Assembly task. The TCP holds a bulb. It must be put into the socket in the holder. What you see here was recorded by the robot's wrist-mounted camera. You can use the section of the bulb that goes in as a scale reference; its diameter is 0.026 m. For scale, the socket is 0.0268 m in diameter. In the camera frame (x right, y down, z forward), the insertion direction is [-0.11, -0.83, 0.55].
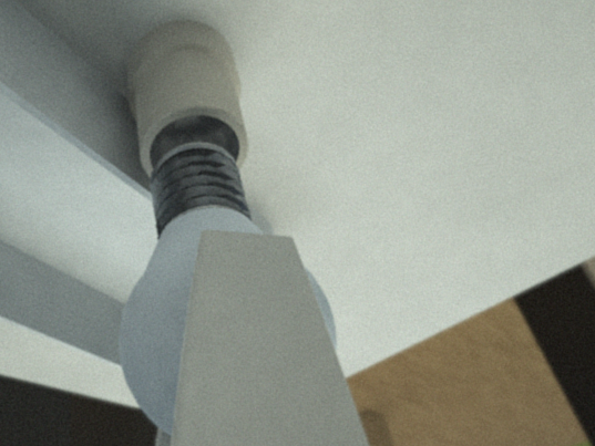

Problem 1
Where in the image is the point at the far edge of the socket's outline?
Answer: [200, 186]
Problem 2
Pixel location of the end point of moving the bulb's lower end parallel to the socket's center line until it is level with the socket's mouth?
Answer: [190, 154]
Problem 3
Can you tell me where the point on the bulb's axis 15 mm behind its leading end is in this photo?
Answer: [201, 214]
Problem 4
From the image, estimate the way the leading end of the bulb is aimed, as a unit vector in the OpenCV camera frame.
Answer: [-0.13, -0.81, 0.57]
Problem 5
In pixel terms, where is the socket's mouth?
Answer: [194, 153]
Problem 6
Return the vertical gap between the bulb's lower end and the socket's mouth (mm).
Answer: 9.4
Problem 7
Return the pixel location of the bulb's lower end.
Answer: [194, 176]
